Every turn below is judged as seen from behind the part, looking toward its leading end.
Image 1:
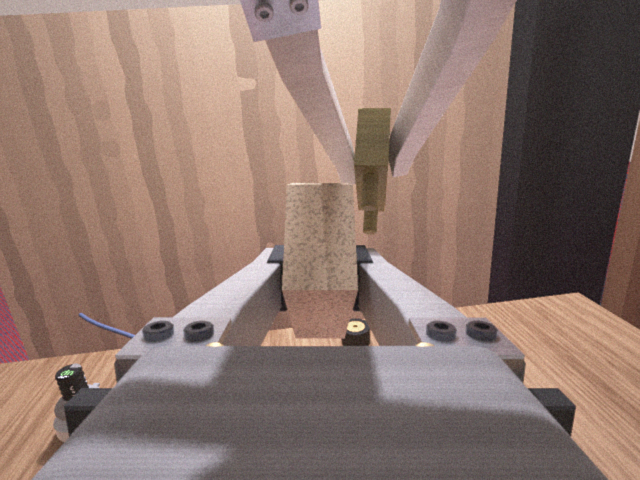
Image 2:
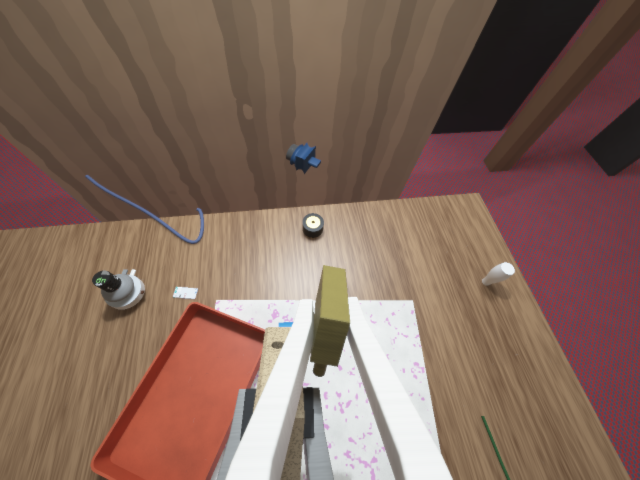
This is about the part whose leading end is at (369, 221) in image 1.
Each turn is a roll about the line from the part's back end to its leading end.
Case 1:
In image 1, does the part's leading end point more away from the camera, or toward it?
Toward

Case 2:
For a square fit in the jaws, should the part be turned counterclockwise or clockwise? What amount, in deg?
2.2 degrees counterclockwise
